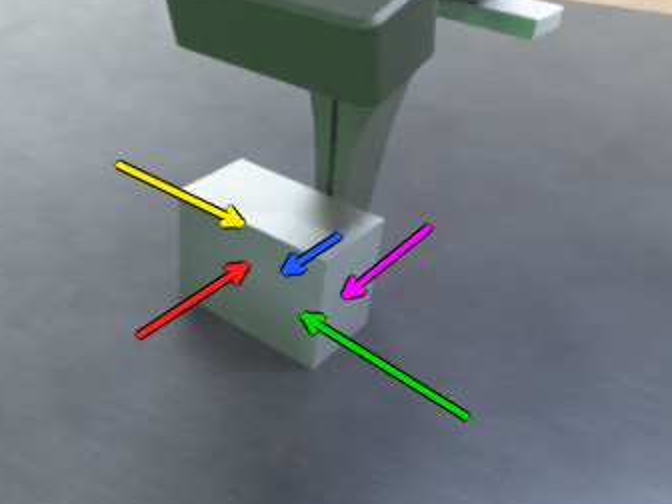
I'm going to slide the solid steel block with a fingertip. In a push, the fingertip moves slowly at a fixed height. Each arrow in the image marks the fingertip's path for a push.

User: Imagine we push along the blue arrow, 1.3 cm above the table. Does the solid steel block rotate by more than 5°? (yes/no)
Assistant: no
